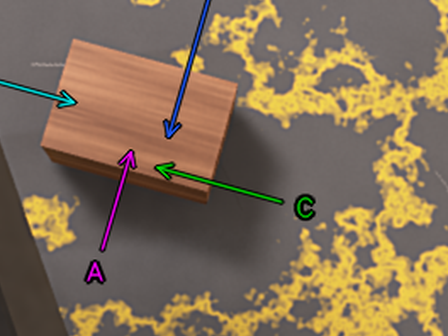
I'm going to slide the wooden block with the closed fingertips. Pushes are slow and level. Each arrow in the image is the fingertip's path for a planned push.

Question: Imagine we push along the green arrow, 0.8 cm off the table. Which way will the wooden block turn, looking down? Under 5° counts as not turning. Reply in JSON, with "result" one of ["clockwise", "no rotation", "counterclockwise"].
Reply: {"result": "clockwise"}

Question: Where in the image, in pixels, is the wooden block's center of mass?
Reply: (141, 124)

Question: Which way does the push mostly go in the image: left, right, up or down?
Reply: left

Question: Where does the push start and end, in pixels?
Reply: From (281, 201) to (157, 167)
